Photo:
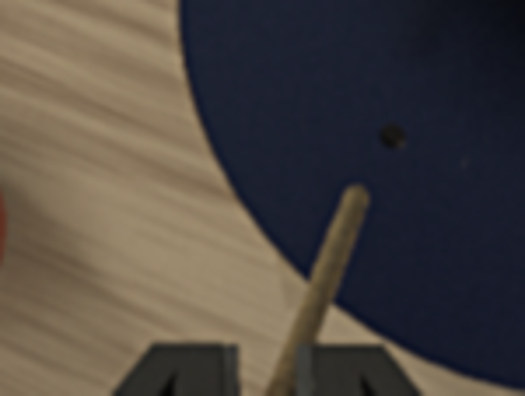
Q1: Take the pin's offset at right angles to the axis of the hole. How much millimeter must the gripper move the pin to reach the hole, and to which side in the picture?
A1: 1.1 mm to the right
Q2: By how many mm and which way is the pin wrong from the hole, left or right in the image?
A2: 1.1 mm left
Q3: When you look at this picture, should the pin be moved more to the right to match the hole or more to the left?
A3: right
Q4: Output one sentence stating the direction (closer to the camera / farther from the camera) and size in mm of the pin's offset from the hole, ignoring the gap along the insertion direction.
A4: The pin is 1.4 mm closer to the camera.
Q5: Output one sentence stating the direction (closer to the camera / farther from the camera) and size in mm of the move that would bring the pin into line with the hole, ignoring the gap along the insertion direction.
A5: Move it 1.4 mm farther from the camera.
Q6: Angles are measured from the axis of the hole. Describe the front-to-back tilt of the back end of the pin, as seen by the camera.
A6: Leaning toward the camera
